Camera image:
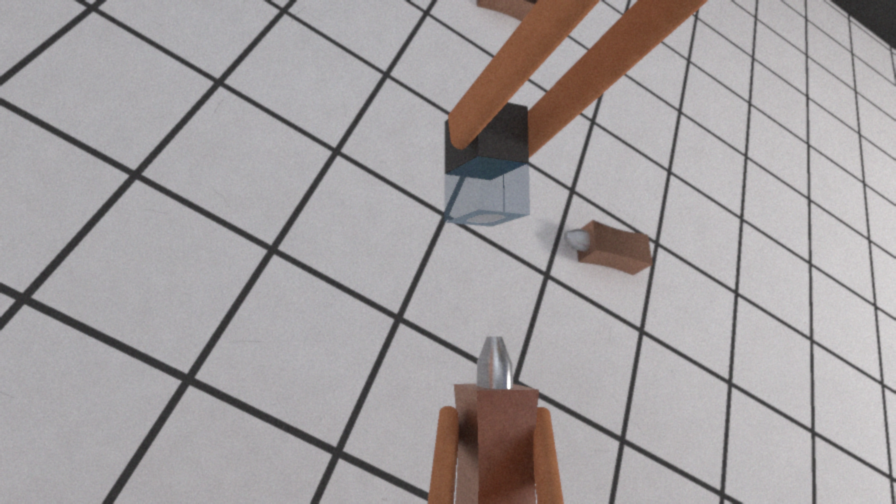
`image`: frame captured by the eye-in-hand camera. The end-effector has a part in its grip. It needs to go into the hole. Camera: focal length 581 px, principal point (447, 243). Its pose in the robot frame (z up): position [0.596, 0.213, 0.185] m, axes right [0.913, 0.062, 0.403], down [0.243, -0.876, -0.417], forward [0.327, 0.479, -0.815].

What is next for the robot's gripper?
Twist the part 10° clockwise, as seen from its tail end. Move the part 2 mm left and 3 mm to the far side. Then push it straight in.

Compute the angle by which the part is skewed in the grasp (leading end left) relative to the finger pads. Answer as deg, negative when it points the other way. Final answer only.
-1

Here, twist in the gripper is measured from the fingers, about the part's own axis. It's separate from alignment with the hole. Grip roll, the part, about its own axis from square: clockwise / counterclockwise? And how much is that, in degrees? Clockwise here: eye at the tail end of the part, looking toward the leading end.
clockwise, 21°

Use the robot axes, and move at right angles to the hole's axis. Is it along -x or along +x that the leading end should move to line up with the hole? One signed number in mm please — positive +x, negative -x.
0

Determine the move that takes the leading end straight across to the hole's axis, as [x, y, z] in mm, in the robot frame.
[0.0, 1.1, -3.5]

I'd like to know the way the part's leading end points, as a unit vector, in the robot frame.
[-0.18, 0.94, 0.29]

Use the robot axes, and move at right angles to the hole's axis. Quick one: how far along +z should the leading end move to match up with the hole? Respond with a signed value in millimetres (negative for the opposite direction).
-4

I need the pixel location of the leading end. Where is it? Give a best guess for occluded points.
(494, 336)

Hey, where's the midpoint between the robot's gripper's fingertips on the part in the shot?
(494, 421)

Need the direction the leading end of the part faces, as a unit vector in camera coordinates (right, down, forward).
[0.01, -0.99, 0.15]

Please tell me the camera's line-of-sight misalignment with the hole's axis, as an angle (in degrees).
79°

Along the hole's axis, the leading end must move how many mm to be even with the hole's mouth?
25 mm

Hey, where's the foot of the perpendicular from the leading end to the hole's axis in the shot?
(486, 336)

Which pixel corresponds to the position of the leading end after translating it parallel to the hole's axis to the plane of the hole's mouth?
(493, 215)
